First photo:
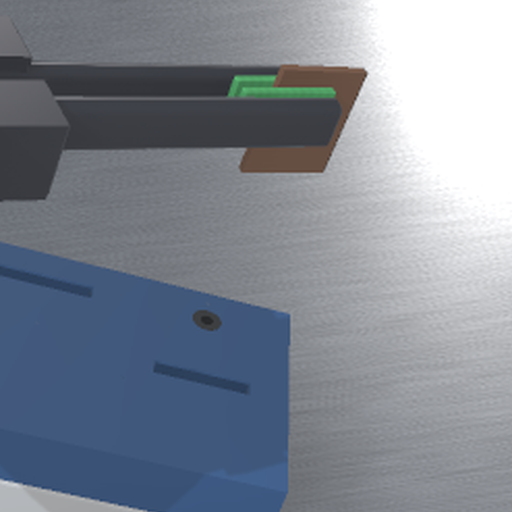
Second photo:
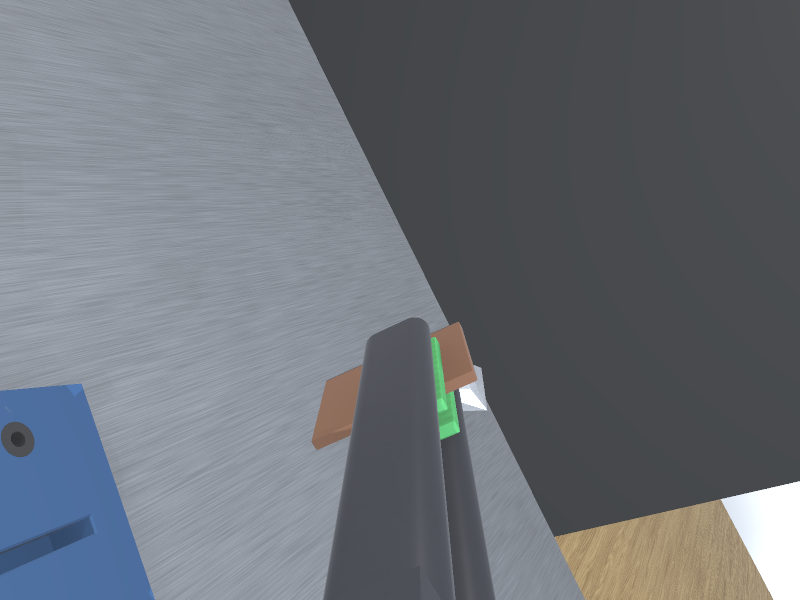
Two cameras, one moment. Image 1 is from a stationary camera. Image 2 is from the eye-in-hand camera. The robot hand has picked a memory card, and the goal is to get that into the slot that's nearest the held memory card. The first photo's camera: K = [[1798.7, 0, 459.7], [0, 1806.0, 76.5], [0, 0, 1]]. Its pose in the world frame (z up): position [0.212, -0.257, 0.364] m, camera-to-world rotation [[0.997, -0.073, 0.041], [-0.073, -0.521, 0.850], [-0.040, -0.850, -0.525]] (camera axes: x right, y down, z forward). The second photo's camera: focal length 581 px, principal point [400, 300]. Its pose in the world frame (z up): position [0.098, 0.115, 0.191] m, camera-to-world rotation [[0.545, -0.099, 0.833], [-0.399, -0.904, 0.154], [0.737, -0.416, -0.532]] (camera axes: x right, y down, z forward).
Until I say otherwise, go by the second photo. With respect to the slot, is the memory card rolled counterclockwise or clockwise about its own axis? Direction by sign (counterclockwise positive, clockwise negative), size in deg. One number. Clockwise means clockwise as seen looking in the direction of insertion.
26
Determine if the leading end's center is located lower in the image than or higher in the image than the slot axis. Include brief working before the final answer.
Leading end at [321, 412], slot at [50, 542]
Gap along the axis ≈ 69.1 mm
Pushed straight in, it lands at [47, 535]
Its miss has a component of 7.9 px up in the image
Scale that way ≈ 4.61 px/mm
Offset = 7.9 / 4.61 = 1.7 mm
So: Higher
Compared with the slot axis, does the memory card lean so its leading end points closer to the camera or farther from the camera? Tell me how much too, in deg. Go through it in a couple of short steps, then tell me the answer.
If it were straight, the memory card would be seen about 69° from end-on
It's seen about 71° from end-on
Its rear end leans 71 - 69 = 2° farther from the camera, so its leading end points closer to the camera
So: Closer, 2°
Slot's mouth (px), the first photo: [202, 377]
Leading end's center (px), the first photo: [281, 170]
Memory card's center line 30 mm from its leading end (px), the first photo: [322, 74]
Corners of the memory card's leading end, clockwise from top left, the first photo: [238, 168], [319, 168], [323, 173], [241, 173]
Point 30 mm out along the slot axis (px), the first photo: [236, 292]
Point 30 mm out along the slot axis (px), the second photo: [163, 492]
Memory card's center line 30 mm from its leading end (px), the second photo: [457, 351]
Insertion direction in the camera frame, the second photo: [-0.89, 0.42, 0.16]
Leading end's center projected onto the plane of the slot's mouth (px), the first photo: [201, 372]
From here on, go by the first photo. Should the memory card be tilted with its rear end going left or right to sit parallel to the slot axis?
Left
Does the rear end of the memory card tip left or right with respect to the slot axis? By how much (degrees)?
Right, 2°
